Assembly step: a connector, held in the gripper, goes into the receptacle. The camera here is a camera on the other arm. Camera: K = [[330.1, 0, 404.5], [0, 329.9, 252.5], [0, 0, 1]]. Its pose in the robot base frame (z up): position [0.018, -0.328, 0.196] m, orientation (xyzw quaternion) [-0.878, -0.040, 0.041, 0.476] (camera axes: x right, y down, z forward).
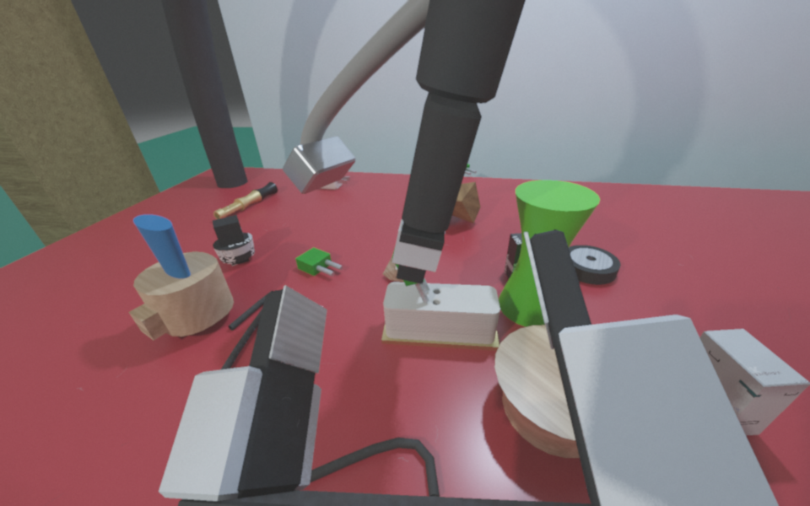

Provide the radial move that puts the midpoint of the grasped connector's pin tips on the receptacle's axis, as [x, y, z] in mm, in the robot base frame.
[7.3, 1.8, 0.0]
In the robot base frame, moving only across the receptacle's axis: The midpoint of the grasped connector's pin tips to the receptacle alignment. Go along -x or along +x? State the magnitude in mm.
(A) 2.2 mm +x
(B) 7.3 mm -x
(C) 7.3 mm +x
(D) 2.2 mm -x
C
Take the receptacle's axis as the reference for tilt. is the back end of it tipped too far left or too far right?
left
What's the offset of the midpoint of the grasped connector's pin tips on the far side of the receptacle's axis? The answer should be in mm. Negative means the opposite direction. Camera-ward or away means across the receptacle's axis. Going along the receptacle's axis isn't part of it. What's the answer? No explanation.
-1.6
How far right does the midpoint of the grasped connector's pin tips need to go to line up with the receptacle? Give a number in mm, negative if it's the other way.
7.4
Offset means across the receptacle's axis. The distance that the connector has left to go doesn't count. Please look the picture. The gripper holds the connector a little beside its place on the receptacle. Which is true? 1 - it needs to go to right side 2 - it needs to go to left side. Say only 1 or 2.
1
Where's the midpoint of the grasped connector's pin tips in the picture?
x=426, y=295
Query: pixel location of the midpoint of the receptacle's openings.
x=436, y=296
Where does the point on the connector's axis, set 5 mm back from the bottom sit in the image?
x=424, y=290
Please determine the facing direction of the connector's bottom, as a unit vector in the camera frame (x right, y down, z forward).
[0.38, 0.81, 0.45]
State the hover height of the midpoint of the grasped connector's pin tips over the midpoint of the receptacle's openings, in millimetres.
1.7
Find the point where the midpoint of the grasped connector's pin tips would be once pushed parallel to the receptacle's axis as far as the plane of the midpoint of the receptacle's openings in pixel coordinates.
x=426, y=297
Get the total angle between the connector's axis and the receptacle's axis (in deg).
21
